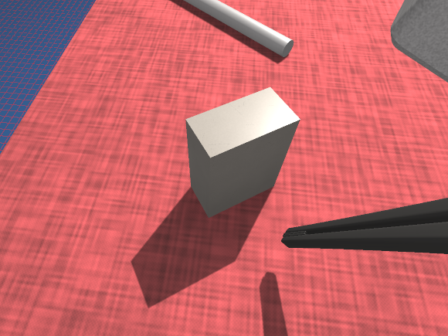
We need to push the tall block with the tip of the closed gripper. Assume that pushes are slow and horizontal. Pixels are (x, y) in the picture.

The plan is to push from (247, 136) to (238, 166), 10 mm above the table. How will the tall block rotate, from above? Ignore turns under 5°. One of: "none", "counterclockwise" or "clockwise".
clockwise
